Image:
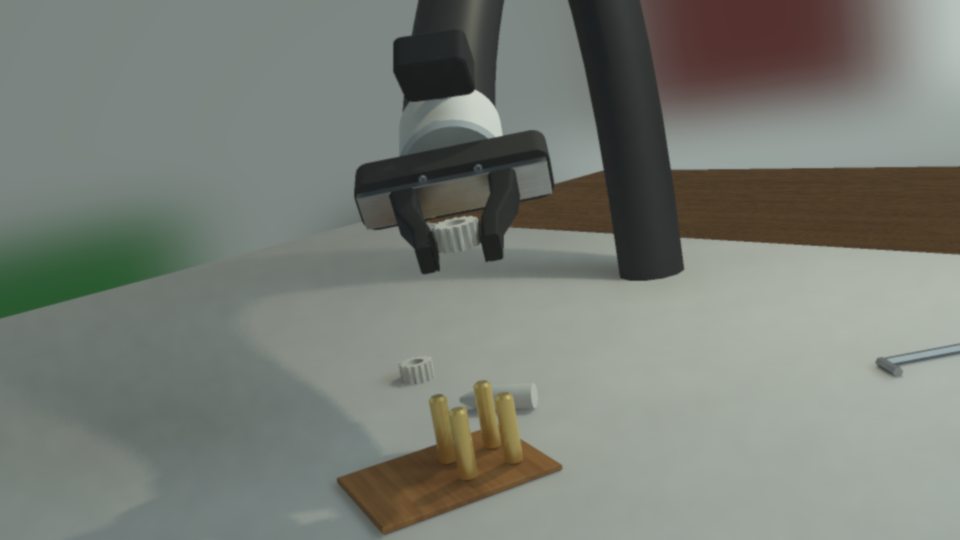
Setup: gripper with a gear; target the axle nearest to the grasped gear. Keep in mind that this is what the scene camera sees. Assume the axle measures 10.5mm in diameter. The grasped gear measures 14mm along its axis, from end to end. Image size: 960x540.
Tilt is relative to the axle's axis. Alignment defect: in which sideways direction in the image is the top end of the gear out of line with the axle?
Left
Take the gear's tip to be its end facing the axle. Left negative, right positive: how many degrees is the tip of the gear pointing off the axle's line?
2.5°
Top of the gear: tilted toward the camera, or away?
Toward
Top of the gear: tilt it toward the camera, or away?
Away
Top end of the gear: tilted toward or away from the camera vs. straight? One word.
toward
